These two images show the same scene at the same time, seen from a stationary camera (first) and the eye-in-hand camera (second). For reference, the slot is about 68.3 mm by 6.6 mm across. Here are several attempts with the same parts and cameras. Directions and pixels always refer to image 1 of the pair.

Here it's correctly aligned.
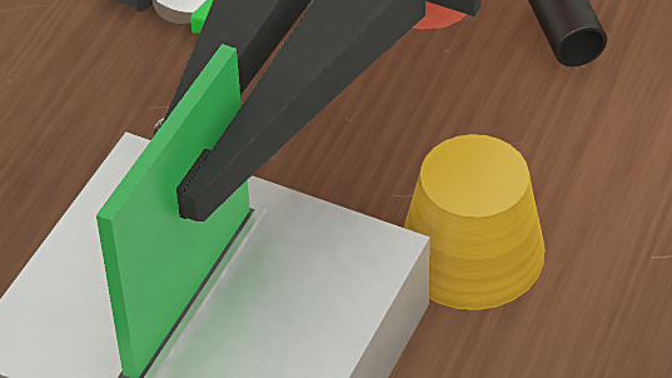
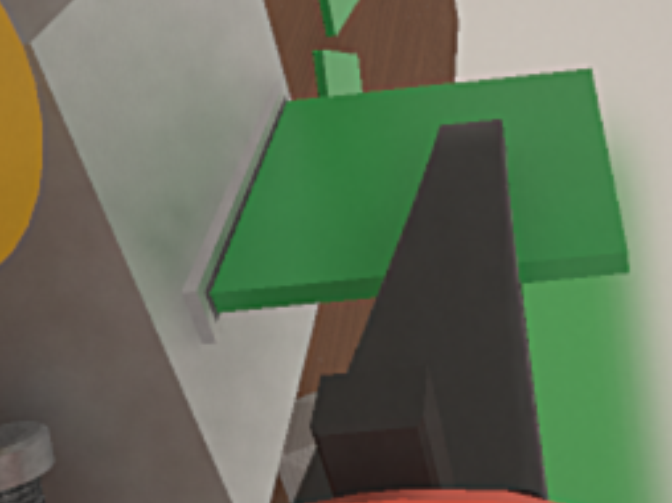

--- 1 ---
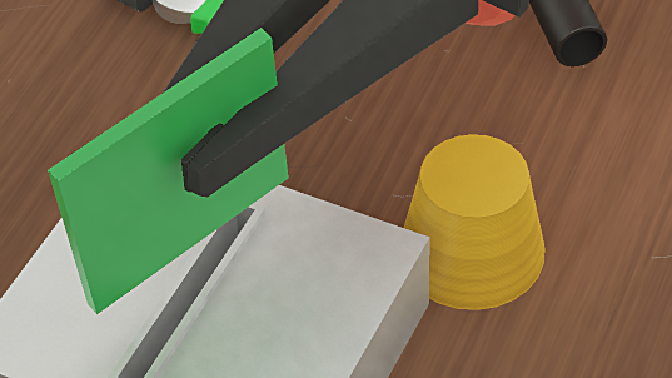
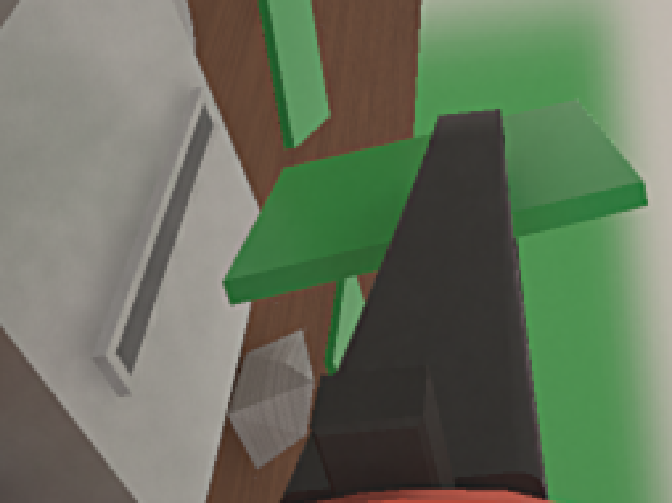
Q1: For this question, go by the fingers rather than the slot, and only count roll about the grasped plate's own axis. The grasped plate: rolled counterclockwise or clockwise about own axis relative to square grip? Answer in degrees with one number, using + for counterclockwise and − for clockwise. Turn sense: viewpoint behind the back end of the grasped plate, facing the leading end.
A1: -16
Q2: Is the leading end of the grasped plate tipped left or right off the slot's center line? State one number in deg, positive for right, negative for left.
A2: 2
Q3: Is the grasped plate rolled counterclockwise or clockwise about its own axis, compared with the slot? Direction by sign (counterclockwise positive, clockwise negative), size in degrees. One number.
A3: -25

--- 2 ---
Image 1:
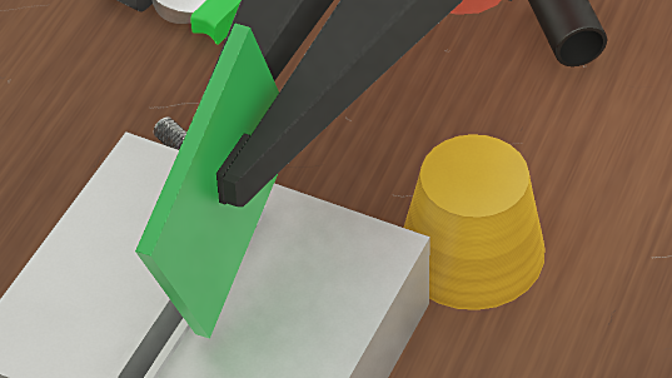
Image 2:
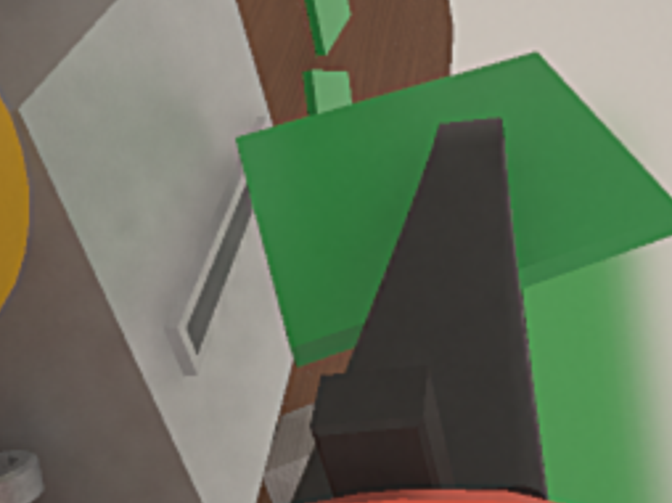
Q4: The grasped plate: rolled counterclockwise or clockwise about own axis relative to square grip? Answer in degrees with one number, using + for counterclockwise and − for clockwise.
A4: 3
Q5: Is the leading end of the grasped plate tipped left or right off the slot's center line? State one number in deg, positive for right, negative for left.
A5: 10
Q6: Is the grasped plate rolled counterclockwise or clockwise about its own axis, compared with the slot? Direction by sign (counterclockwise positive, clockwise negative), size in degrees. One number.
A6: 3
